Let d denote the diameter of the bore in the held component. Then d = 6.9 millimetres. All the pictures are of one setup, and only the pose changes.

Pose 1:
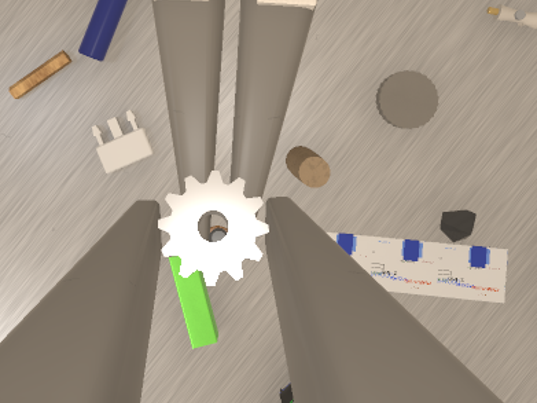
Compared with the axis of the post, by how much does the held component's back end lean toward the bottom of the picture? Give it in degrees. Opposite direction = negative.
0

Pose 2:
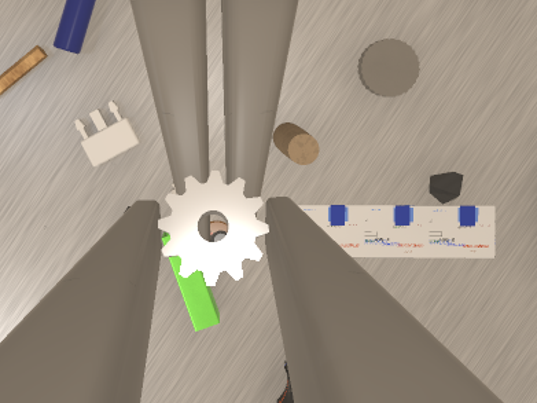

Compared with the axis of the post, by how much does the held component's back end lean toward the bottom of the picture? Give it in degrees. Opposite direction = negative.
-3

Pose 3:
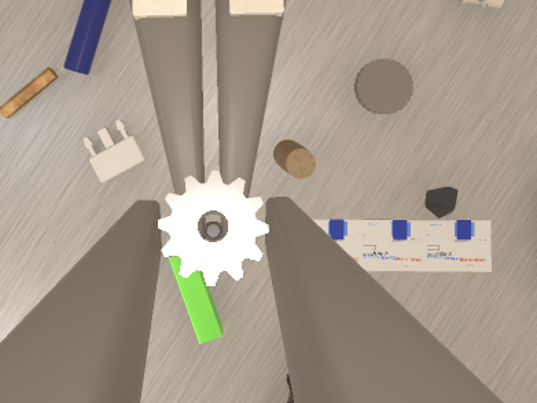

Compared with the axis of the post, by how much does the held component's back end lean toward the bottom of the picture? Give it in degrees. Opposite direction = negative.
0

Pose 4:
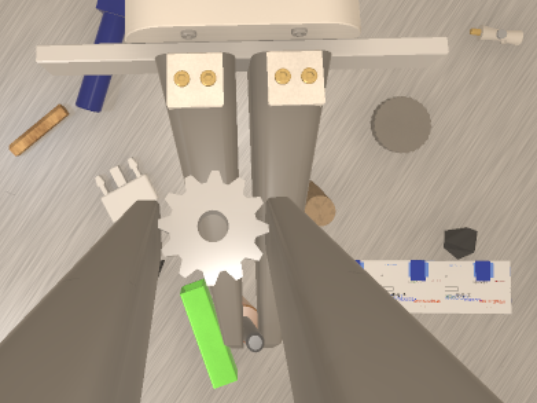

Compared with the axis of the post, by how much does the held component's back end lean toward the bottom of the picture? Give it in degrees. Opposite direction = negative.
0

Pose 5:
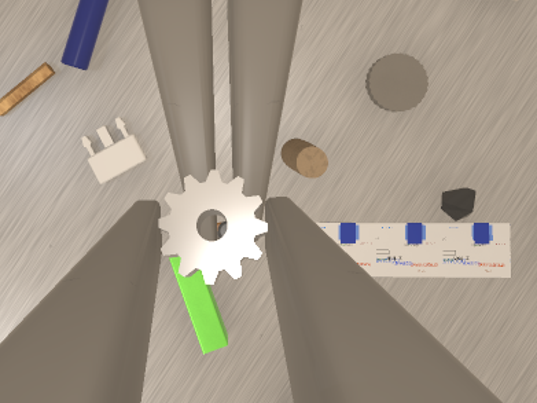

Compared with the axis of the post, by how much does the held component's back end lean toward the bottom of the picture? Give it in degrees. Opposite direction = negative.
-1

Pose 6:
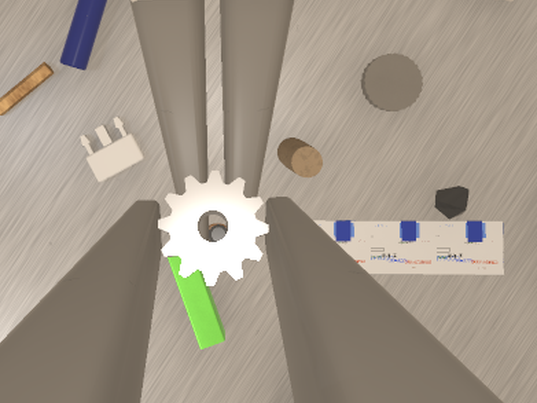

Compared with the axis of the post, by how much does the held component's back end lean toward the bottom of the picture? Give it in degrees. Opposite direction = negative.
0

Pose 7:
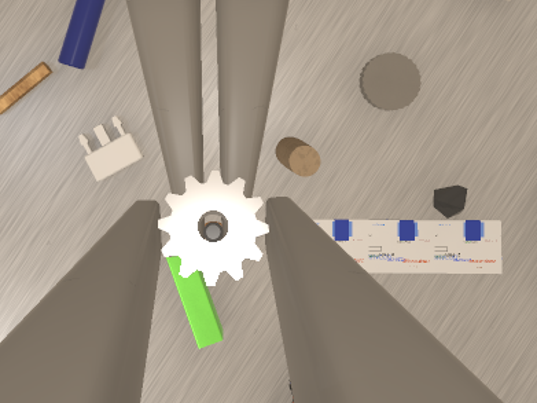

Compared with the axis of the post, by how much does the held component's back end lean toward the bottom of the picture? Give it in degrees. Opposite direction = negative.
0

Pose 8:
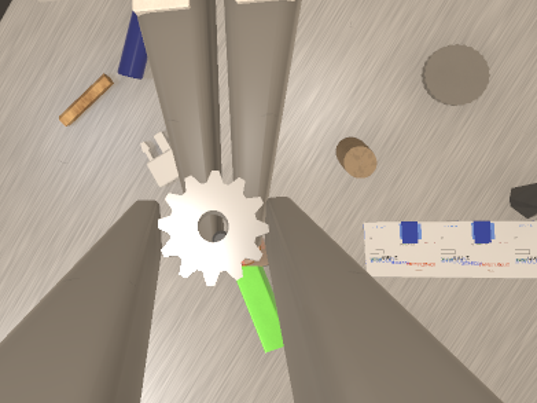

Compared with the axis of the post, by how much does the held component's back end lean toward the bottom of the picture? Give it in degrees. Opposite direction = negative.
0
